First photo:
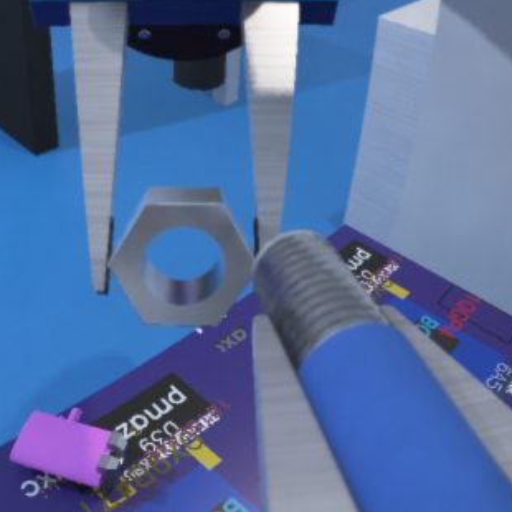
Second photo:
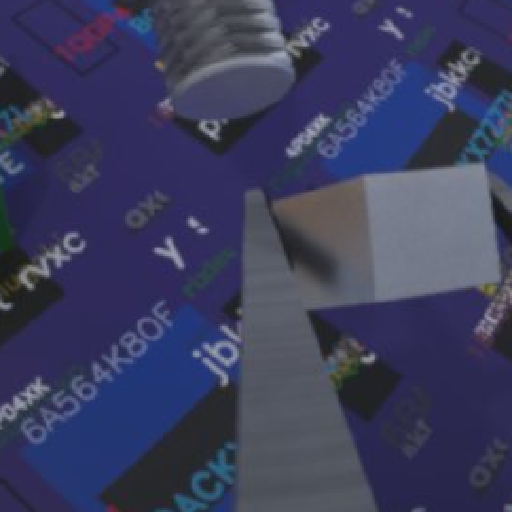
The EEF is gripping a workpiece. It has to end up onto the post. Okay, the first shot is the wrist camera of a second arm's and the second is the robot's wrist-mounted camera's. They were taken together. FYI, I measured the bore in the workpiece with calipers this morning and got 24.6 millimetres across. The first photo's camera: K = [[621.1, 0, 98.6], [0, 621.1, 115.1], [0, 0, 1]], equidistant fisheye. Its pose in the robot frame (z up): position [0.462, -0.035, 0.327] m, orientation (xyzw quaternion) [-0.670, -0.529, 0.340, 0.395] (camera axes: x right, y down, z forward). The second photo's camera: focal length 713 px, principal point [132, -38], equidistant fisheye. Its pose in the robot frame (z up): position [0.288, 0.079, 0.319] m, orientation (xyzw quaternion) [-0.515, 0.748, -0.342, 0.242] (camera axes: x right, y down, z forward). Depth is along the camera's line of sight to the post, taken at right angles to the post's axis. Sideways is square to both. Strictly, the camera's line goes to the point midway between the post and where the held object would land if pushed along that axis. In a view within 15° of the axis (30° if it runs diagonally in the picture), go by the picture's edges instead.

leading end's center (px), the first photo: [182, 267]
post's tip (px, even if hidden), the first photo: [293, 268]
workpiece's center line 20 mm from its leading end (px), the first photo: [183, 245]
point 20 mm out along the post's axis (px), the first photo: [273, 236]
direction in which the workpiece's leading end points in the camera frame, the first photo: [-0.14, 0.12, -0.98]
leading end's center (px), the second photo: [386, 192]
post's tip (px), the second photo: [233, 95]
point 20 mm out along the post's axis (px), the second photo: [259, 199]
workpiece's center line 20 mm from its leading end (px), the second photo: [396, 296]
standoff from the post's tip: 0.021 m
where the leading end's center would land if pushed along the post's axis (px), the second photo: [354, 94]
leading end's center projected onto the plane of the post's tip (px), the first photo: [192, 305]
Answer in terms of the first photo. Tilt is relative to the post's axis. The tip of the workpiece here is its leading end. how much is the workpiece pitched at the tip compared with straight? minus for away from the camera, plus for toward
+10°
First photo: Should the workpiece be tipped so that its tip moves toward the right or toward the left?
Its tip should move toward the right.
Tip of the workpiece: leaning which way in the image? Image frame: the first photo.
Left
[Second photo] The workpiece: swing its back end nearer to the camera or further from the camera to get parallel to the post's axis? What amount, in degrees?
nearer, 5 deg
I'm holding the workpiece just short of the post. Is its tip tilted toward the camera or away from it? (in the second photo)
Toward the camera.
